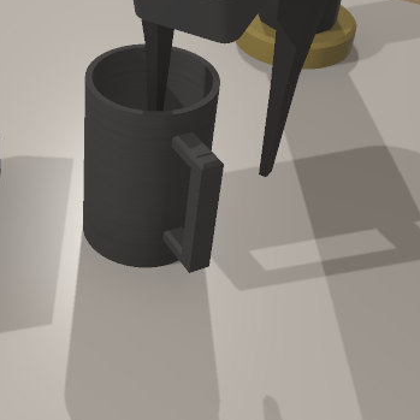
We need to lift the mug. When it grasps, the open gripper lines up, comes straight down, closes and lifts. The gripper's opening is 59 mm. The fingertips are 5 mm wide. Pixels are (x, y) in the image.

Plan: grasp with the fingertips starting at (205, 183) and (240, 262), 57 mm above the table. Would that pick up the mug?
No.
